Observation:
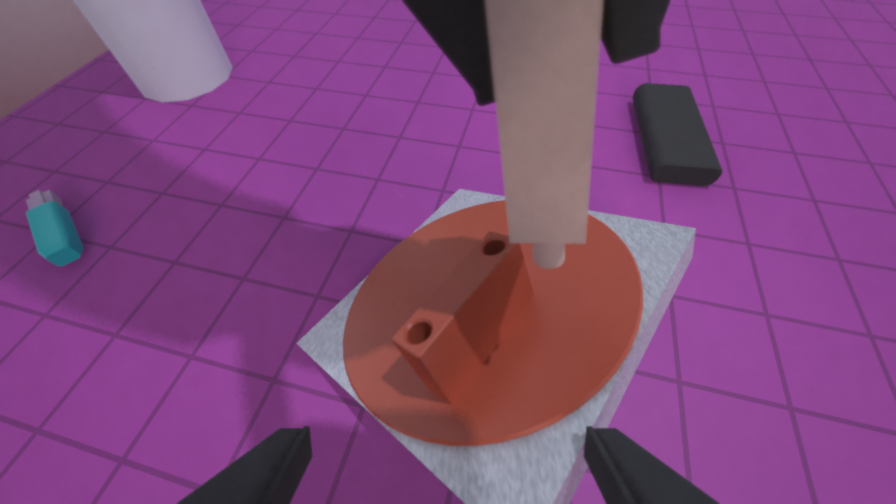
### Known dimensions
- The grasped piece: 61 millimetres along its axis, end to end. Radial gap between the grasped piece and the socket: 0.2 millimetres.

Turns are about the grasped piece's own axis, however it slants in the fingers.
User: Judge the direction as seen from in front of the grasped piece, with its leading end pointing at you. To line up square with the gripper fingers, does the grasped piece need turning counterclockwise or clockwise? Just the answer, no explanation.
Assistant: Clockwise
